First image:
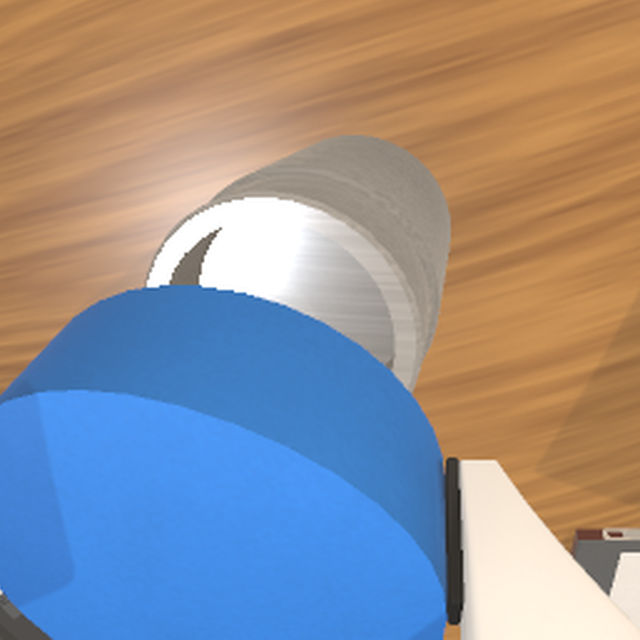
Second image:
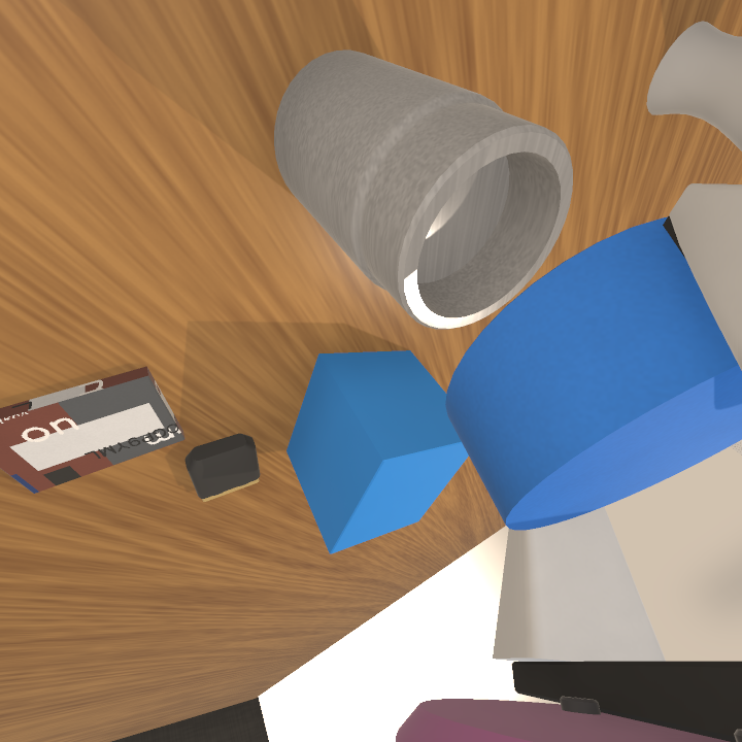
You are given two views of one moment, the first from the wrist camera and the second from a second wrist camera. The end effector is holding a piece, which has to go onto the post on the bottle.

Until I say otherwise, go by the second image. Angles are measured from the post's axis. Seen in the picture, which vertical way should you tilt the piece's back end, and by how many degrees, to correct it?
Up, 9°
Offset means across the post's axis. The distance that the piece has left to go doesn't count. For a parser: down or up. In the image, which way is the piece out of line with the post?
down
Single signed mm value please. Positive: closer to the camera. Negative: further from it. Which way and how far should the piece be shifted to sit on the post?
-2.2
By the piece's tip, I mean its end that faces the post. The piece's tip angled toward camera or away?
away
